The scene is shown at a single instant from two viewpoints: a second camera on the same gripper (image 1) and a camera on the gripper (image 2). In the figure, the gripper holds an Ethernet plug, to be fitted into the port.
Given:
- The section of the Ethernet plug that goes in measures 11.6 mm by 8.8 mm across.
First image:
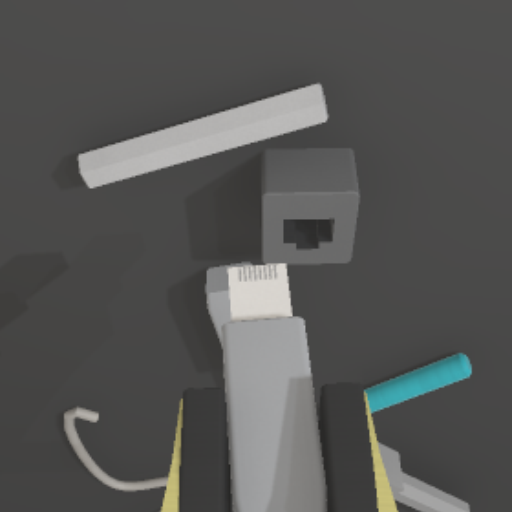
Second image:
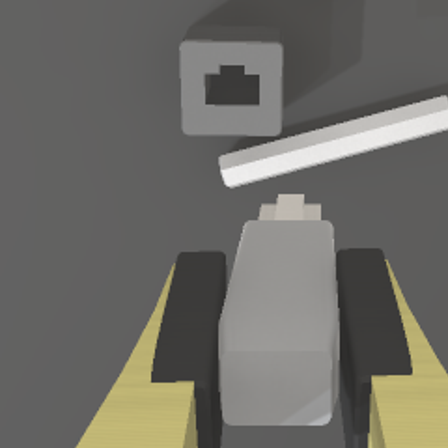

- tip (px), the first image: (257, 275)
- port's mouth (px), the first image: (308, 231)
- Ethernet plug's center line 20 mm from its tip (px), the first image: (265, 357)
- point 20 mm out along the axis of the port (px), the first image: (312, 289)
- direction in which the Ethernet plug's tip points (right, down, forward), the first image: [-0.07, -0.88, 0.47]
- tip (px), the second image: (291, 219)
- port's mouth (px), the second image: (232, 89)
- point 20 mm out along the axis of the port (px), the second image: (227, 117)
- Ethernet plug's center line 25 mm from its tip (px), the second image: (286, 275)
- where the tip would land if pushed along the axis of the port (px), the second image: (286, 158)
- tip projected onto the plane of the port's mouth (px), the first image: (255, 174)

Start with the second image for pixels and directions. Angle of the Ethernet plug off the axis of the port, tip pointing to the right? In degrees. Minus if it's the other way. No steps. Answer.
+4

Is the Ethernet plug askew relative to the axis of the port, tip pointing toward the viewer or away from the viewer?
away

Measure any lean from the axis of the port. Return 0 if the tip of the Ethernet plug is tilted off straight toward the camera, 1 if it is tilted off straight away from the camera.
1

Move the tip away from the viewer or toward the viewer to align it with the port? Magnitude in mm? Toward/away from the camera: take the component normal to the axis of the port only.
17 mm toward

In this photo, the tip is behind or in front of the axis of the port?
behind

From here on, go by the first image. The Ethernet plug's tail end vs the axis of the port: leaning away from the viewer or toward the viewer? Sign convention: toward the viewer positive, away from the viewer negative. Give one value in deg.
-6

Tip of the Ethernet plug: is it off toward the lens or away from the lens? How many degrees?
Toward the lens, 6°
